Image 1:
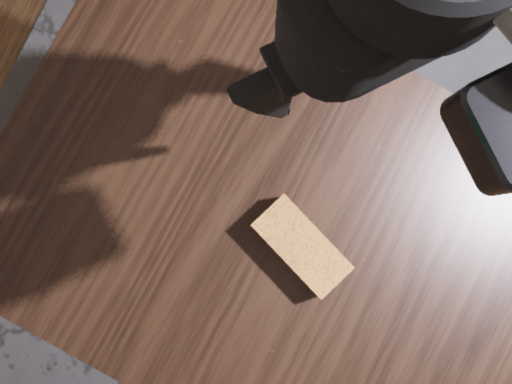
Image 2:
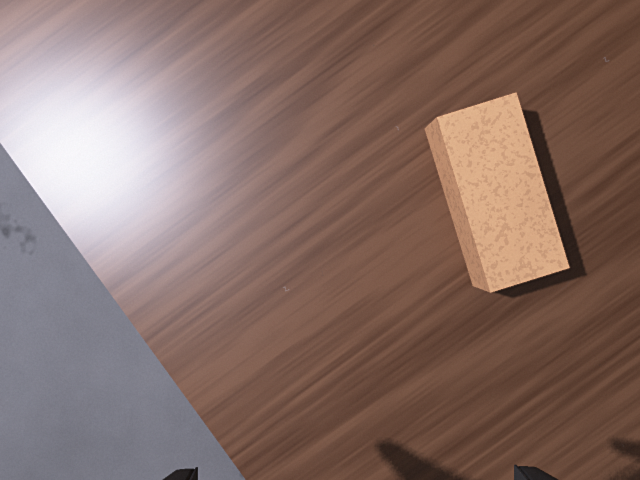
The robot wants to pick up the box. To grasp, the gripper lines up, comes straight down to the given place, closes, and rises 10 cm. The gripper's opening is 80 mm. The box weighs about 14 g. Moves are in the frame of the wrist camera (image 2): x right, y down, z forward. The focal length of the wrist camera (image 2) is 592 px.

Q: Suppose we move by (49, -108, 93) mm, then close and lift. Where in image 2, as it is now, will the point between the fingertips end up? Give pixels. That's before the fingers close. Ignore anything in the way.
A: (462, 120)

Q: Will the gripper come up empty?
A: Yes.
